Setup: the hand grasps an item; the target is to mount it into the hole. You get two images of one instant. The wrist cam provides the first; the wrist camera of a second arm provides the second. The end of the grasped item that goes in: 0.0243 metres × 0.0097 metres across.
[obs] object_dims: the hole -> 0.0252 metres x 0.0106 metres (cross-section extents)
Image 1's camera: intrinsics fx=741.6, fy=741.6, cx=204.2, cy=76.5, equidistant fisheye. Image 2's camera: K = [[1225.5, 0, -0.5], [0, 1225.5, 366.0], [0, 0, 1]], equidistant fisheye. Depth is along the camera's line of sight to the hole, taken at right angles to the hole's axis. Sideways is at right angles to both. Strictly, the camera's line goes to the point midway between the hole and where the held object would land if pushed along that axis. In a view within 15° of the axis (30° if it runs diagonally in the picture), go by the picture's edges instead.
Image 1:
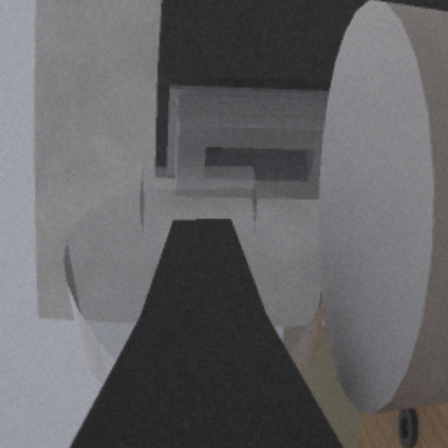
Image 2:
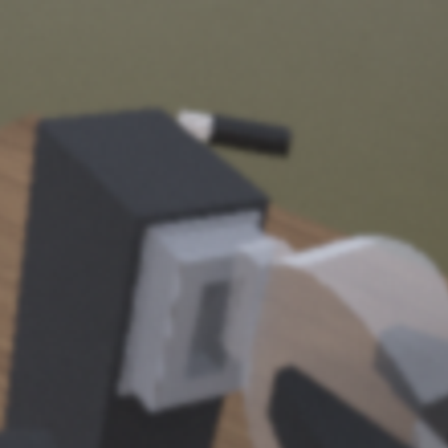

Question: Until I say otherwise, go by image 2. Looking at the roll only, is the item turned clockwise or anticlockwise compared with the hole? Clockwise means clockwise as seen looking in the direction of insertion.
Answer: Anticlockwise
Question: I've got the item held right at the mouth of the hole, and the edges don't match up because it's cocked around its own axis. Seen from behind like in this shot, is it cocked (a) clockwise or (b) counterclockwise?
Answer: b
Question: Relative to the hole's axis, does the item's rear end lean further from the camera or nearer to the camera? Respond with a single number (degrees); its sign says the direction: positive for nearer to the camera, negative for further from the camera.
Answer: -3
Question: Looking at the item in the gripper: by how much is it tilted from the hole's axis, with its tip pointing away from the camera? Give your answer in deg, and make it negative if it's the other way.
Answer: -3
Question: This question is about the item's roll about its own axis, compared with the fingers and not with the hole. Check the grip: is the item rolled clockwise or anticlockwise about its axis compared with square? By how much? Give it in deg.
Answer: 0 degrees
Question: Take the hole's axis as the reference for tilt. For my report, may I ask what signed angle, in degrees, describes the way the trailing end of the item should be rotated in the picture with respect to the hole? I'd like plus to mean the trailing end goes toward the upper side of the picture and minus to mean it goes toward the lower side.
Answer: -4°
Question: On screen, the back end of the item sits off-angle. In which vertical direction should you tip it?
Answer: Down
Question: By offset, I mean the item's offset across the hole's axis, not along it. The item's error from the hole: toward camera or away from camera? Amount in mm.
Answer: Toward camera, 9 mm.
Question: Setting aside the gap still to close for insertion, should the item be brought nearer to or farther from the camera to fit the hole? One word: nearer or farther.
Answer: farther
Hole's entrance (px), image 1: [259, 164]
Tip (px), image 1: [198, 182]
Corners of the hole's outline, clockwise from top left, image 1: [206, 146], [316, 150], [309, 181], [203, 179]
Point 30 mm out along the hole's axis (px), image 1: [268, 269]
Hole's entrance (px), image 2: [213, 330]
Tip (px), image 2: [246, 290]
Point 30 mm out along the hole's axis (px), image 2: [292, 413]
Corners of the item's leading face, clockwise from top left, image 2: [236, 247], [272, 237], [256, 330], [221, 342]
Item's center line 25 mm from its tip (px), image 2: [325, 356]
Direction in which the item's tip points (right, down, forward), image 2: [-0.48, -0.54, 0.69]
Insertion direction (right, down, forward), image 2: [-0.41, -0.57, 0.72]
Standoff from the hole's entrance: 7 mm
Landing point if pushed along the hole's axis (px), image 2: [229, 273]
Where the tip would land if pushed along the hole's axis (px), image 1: [198, 160]
